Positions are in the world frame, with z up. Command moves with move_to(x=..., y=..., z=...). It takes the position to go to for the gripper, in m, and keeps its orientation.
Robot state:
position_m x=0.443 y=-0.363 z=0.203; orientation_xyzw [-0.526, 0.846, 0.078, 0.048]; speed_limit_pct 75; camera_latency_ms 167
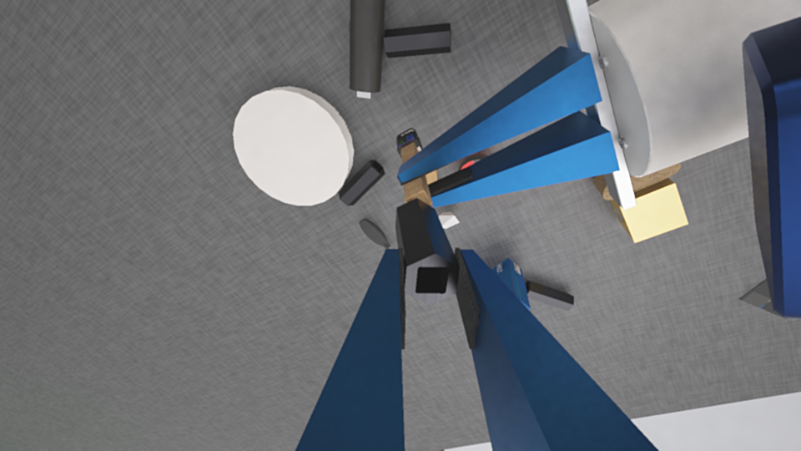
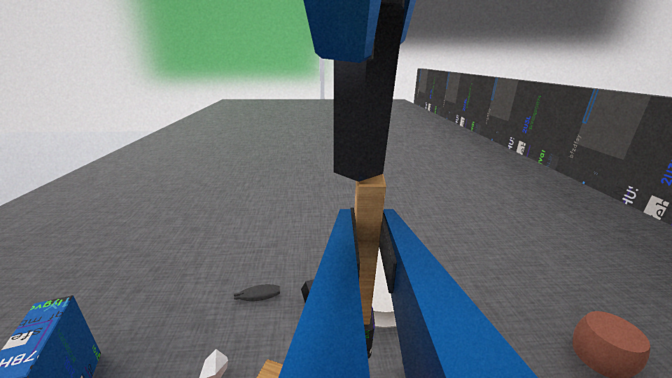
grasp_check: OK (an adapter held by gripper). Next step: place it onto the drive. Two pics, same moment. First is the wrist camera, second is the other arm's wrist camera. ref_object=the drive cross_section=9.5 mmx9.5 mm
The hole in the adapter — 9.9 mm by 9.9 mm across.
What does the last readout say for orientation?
[-0.526, 0.846, 0.078, 0.048]

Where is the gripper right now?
x=0.443 y=-0.363 z=0.203
